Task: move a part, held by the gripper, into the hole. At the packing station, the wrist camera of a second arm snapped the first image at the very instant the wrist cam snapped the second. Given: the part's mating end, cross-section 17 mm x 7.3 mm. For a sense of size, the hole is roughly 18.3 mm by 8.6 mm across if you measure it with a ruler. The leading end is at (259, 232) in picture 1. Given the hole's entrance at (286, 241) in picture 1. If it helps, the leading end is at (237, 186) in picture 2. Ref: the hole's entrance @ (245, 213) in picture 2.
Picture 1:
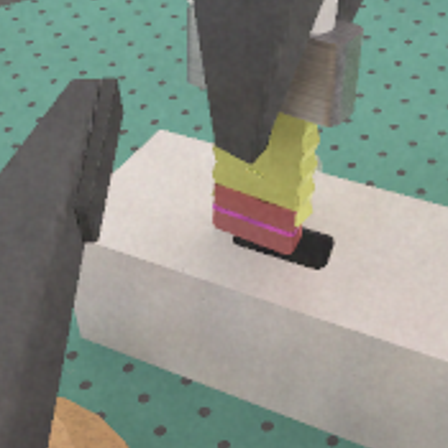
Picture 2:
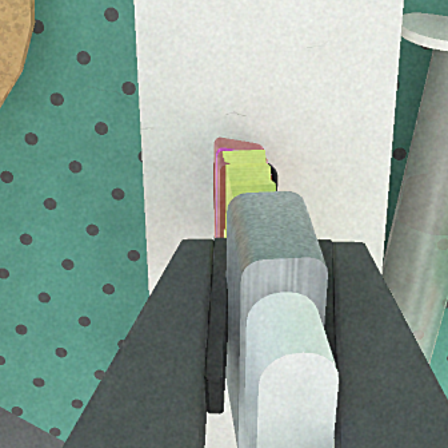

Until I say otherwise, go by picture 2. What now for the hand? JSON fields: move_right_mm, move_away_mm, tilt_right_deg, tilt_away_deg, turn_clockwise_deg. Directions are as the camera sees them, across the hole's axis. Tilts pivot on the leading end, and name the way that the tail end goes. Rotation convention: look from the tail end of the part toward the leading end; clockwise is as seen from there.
{"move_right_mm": 1.4, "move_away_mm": 4.9, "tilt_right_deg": -9, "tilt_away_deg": -3, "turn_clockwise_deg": -1}
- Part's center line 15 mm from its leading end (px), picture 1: (264, 163)
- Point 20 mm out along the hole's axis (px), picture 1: (279, 154)
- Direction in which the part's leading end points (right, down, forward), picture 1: [-0.07, 0.86, 0.50]
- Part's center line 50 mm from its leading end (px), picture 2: (288, 403)
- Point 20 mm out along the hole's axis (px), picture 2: (240, 278)
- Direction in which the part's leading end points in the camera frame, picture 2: [-0.12, -0.57, 0.81]
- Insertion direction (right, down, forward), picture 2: [0.02, -0.52, 0.85]
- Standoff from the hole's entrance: 1.3 mm
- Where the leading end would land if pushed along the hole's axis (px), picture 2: (238, 182)
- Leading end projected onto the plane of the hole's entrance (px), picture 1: (260, 237)

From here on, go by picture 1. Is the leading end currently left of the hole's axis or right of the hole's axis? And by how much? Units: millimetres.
Left, 4.8 mm

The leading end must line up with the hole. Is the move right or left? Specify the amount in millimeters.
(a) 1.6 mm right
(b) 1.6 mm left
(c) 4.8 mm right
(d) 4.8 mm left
c
